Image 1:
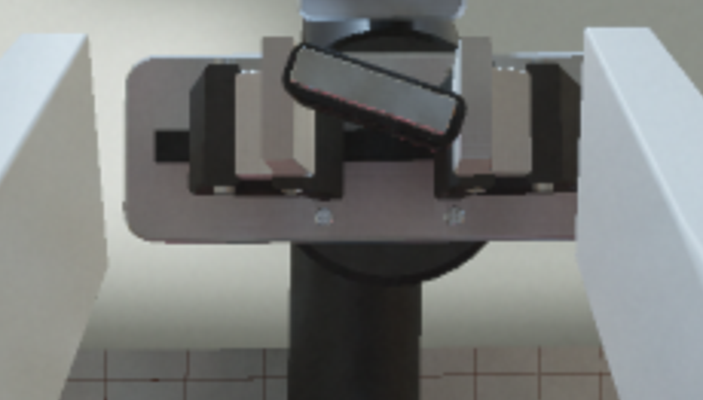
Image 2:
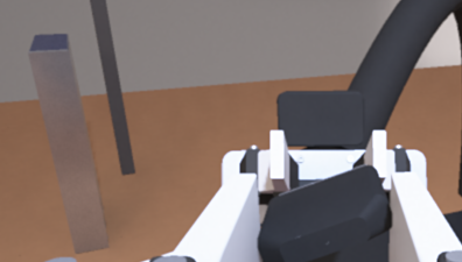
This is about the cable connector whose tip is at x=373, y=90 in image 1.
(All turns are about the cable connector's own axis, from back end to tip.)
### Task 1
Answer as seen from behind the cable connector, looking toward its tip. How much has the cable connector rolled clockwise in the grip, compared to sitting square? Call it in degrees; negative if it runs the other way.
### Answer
-19
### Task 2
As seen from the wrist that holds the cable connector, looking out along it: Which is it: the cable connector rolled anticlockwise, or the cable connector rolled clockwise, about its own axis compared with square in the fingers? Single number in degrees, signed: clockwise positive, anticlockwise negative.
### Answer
-19
